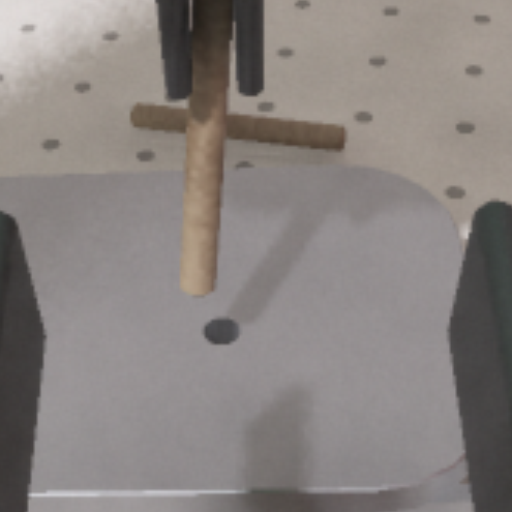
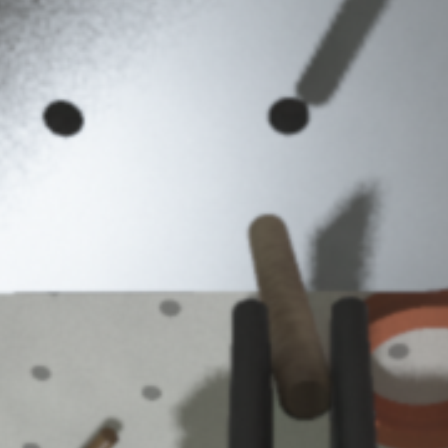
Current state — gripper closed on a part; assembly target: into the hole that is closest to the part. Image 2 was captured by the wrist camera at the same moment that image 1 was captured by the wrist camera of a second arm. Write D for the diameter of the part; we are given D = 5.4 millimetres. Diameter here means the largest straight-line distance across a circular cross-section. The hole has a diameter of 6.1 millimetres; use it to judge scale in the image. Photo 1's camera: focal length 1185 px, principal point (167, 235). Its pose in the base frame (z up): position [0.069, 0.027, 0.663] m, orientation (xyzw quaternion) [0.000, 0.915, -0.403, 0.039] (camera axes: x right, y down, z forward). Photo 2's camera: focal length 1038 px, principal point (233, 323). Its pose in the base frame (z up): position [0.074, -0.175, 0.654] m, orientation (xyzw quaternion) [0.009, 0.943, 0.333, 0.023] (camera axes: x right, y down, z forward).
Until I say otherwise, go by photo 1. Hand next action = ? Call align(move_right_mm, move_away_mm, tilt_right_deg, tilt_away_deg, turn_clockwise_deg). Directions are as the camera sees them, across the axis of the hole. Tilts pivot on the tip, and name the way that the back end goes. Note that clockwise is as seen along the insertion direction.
align(3.3, 7.6, -6, -14, 0)
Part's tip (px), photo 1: (197, 289)
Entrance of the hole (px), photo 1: (221, 331)
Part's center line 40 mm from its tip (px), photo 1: (212, 31)
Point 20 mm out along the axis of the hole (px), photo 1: (216, 241)
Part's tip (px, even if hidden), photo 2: (267, 231)
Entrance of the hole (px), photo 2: (288, 116)
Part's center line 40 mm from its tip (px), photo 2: (300, 369)
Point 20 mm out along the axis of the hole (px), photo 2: (289, 190)
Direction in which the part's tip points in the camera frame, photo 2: [-0.05, -0.42, 0.91]
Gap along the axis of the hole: 17.6 mm
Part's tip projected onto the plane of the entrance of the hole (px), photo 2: (268, 164)
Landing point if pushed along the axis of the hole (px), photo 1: (203, 367)
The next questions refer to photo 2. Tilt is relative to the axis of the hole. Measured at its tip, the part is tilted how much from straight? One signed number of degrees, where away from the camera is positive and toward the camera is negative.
+14°
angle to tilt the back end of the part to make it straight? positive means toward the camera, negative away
-14°
